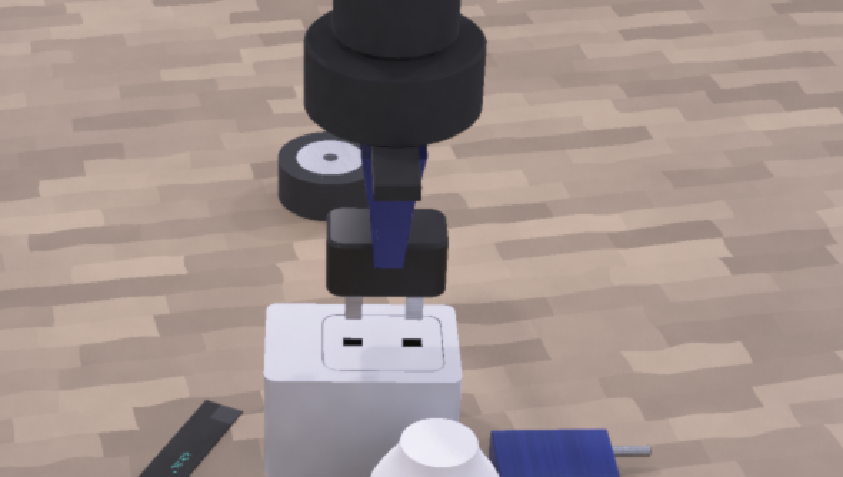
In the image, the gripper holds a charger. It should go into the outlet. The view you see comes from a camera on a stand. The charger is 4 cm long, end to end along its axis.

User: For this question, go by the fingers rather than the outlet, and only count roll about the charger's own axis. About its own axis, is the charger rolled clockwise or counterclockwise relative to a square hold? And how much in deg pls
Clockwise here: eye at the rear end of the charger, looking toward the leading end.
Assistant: 0 deg
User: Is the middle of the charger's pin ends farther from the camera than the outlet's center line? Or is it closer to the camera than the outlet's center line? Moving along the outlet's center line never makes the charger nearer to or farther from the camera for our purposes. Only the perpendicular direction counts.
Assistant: closer
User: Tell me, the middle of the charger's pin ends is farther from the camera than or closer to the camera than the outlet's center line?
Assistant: closer
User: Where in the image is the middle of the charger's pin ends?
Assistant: [383, 317]
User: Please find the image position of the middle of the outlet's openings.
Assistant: [382, 342]
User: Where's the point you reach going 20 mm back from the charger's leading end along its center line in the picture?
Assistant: [385, 272]
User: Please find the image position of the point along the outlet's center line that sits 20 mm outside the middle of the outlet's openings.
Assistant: [384, 298]
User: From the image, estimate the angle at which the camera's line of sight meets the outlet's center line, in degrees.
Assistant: 54 deg
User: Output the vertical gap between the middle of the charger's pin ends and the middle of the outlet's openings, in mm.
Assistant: 15 mm
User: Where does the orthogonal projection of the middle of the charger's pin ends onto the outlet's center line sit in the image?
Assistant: [383, 310]
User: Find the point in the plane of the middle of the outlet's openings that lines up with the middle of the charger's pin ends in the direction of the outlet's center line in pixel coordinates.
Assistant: [382, 349]
